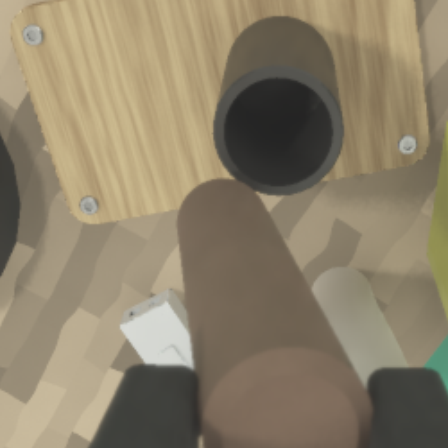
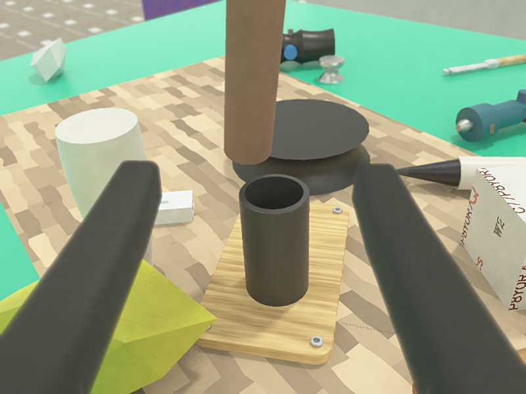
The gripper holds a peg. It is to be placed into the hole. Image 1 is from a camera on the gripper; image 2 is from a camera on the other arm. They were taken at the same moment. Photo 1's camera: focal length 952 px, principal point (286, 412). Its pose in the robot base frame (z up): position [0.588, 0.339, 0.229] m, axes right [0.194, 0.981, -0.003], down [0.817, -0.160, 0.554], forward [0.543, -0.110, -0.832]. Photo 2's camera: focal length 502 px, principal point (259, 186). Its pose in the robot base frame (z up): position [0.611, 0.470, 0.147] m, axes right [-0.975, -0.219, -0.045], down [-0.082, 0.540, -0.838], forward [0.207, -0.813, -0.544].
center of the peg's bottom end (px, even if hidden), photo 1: (222, 222)
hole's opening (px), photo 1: (278, 133)
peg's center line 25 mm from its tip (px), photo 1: (232, 254)
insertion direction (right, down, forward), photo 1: [0.00, -0.55, 0.83]
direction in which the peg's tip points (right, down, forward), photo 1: [-0.13, -0.40, 0.91]
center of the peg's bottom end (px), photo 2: (247, 153)
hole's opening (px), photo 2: (273, 192)
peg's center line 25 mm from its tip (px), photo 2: (250, 96)
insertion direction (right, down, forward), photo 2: [0.05, 0.84, 0.54]
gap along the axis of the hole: 7.2 mm
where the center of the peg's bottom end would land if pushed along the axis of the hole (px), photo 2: (248, 169)
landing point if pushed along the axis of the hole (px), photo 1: (224, 208)

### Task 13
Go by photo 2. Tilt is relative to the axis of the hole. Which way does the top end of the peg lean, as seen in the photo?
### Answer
Right

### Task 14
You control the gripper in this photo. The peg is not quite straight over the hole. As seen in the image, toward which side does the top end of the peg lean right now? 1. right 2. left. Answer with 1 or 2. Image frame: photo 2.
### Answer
1

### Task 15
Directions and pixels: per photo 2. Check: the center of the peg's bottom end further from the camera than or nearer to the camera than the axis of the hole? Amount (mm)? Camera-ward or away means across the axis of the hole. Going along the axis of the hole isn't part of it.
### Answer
further, 16.1 mm

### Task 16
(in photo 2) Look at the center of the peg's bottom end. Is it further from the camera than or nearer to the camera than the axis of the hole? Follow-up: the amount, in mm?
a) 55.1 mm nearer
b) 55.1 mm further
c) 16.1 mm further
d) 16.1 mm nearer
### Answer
c

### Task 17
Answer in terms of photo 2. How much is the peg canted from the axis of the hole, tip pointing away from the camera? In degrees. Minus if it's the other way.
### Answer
+11.3

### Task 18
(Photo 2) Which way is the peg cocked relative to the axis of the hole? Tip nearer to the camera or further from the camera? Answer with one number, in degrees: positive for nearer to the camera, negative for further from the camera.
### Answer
-11.3
